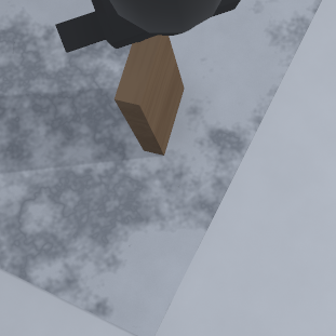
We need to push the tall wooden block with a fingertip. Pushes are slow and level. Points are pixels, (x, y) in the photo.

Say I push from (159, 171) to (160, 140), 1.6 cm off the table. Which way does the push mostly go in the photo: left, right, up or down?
up

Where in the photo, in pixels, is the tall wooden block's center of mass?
(153, 93)

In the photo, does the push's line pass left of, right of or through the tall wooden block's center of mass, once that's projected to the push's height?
Through it

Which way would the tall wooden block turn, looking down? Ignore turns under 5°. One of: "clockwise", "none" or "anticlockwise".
none
